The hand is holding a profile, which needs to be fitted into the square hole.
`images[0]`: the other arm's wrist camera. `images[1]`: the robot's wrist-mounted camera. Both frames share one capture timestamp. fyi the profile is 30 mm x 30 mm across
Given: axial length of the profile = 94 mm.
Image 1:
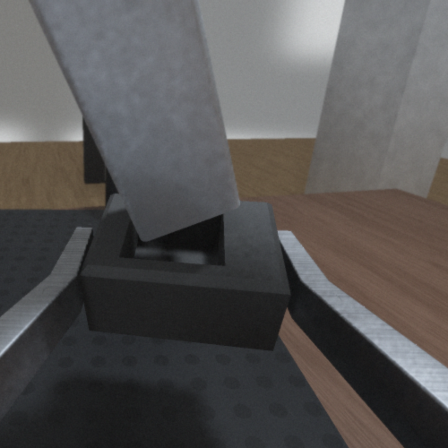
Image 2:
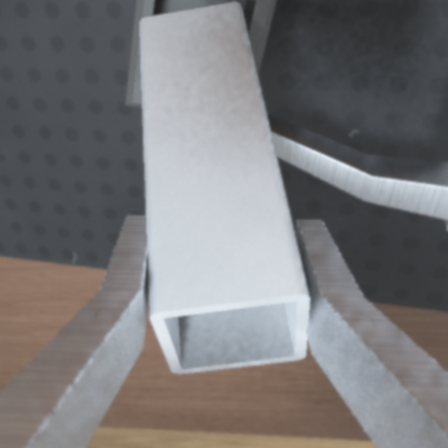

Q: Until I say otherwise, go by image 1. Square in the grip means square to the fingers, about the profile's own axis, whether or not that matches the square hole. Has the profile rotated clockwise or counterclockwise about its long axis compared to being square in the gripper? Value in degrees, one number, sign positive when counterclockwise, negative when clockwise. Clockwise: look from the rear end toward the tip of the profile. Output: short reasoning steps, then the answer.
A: Across its tip, its midline runs from [133, 212] to [224, 178]
Square in the fingers, that would run from [133, 208] to [226, 182]
So it's rolled about 9° counterclockwise
Final answer: 9
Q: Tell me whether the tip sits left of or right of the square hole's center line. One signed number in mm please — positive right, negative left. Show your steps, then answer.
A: Tip at [178, 195], square hole at [175, 228]
Gap along the axis ≈ 12.2 mm
Pushed straight in, it lands at [177, 226]
Its miss has a component of 2.2 px right
Scale that way ≈ 3.04 px/mm
Offset = 2.2 / 3.04 = 0.7 mm
Final answer: 0.7
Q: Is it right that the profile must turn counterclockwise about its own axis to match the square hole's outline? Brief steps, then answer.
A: Across its tip, its midline runs from [133, 212] to [224, 178]
Matched to the square hole, that would run from [133, 203] to [227, 187]
So it's rolled about 18° counterclockwise
Final answer: no
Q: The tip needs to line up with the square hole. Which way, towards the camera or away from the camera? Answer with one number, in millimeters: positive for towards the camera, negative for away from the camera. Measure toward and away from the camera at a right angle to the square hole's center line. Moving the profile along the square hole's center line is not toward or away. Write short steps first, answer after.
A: Image 1: tip at [178, 195], square hole at [175, 228]
Image 2: tip at [195, 52], square hole at [198, 42]
Let g be the gap along the axis, d the offset away from image 1's camera, and s the offset to the right in image 1
s ≈ 0.7 mm
In image 1 it looks 10.4 mm out along the axis: 0.78 g + 0.62 d = 10.4
In image 2 it looks -1.1 mm across the axis (right is positive): -0.98 d + 0.2 s = -1.1
Solving: g = 12.3 mm, d = 1.3 mm
Final answer: 1.3
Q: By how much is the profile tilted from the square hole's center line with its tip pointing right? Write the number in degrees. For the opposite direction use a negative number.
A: 16
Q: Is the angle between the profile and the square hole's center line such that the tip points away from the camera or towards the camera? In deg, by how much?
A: away, 5 degrees
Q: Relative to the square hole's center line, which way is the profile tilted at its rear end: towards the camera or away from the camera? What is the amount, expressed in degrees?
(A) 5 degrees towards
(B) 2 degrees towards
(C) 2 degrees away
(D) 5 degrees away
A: A
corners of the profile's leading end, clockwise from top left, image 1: [127, 187], [210, 155], [242, 206], [141, 243]
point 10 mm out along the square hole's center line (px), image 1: [176, 203]
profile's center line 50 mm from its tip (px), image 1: [122, 28]
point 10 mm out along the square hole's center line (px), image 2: [198, 52]
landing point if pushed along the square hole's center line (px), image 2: [194, 39]
